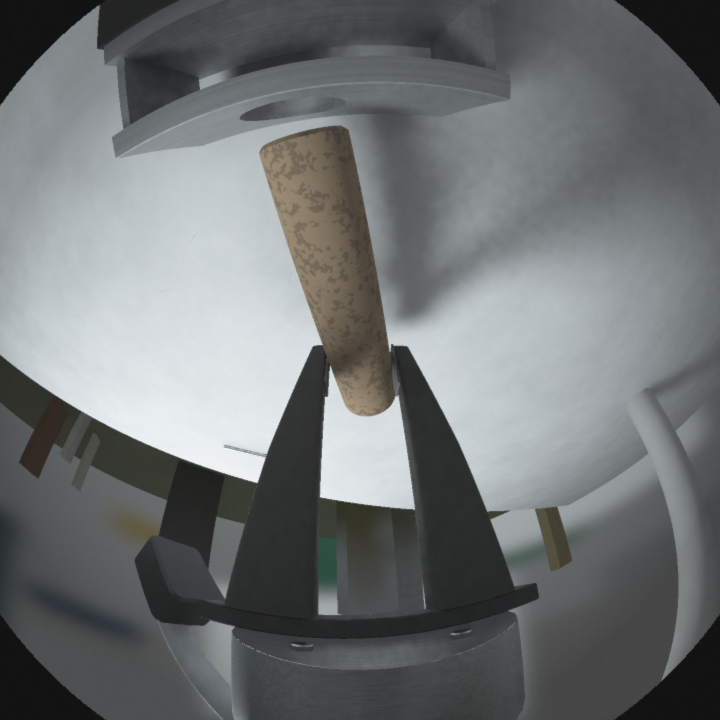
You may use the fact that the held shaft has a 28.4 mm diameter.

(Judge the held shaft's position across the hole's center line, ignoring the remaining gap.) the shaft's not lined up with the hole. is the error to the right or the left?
to the right

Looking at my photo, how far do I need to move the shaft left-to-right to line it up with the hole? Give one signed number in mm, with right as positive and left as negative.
-2 mm

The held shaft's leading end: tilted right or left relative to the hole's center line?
Left

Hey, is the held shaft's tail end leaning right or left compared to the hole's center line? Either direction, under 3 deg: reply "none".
Right
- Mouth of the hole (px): [292, 109]
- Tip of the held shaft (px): [302, 135]
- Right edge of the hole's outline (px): [346, 103]
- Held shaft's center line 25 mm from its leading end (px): [320, 205]
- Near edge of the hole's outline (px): [291, 99]
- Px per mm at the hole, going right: 3.3
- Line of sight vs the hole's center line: 79 deg
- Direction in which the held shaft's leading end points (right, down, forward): [-0.18, -0.71, -0.68]
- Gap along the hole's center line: 10 mm
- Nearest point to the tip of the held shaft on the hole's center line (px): [295, 136]
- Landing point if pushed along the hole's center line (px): [299, 108]
